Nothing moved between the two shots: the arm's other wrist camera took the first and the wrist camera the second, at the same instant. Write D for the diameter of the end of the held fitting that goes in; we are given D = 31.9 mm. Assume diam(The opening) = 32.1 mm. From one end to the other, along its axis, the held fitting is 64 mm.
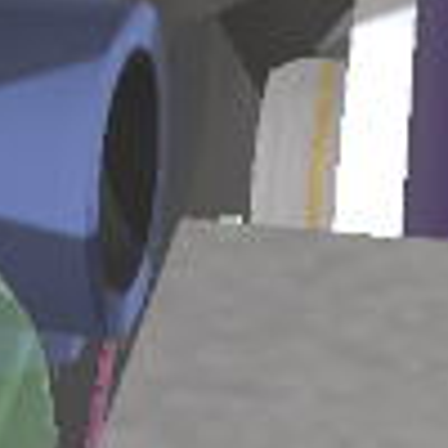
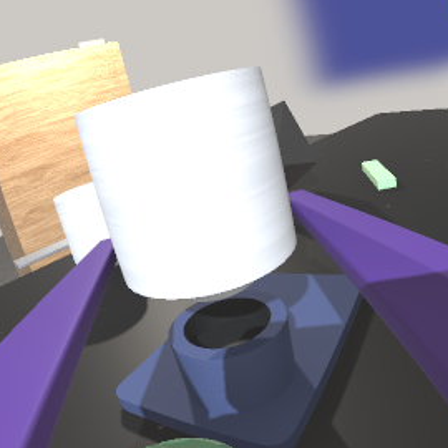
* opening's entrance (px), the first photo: (132, 170)
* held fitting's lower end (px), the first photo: (264, 182)
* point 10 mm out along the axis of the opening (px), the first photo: (208, 177)
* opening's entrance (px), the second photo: (226, 321)
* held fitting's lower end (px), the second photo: (216, 280)
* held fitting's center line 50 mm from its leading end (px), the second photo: (178, 135)
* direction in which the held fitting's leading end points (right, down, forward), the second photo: [0.25, 0.94, 0.25]
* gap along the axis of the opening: 1.72 cm
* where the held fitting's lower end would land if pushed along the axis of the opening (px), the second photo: (226, 321)
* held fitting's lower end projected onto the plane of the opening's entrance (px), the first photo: (132, 170)
